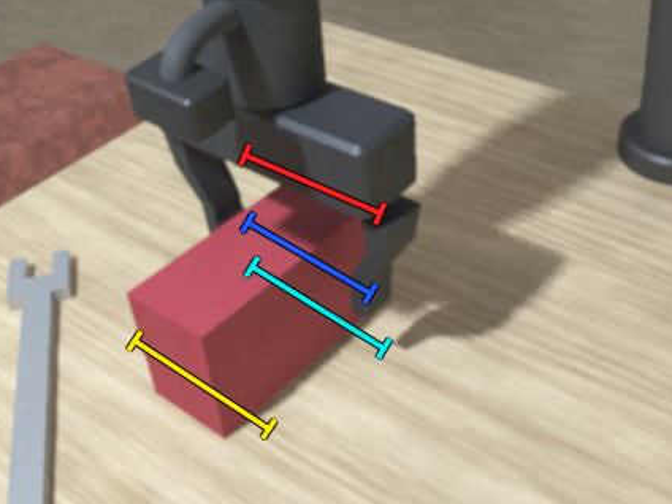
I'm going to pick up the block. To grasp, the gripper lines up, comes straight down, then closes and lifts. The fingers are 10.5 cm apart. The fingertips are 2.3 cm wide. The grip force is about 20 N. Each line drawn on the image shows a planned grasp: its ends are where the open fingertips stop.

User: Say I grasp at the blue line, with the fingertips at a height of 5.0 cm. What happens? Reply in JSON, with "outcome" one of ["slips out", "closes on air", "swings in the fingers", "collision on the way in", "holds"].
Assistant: {"outcome": "holds"}
